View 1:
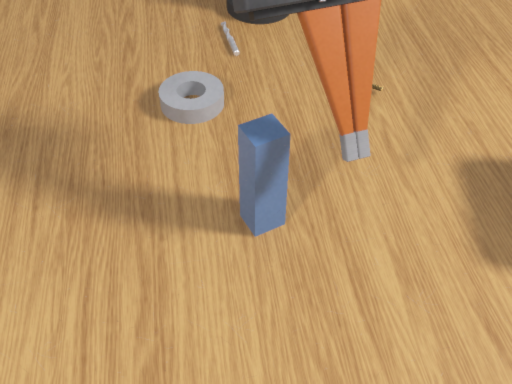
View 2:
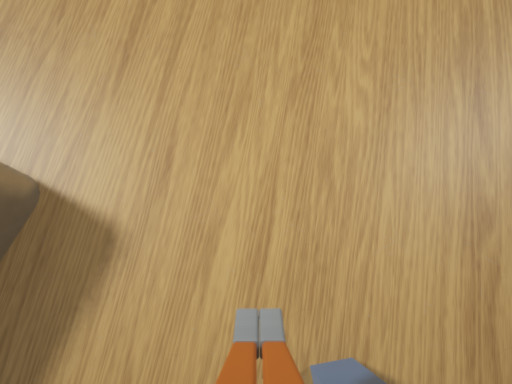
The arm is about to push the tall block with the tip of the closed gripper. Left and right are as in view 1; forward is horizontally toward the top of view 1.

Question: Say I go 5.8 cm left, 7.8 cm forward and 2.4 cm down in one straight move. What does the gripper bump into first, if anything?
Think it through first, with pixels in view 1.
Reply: Path of the gripper's tip: (356, 157) to (274, 116)
Height above the table: 10.8 cm to 8.4 cm
Nothing is in the way.
Answer: Nothing
